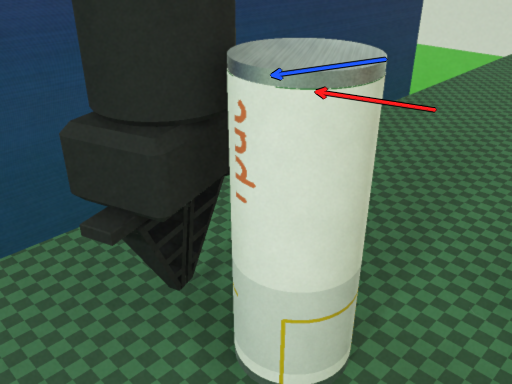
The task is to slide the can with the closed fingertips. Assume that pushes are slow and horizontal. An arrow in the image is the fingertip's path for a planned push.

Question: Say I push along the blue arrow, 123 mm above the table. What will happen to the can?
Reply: It starts to tip over.
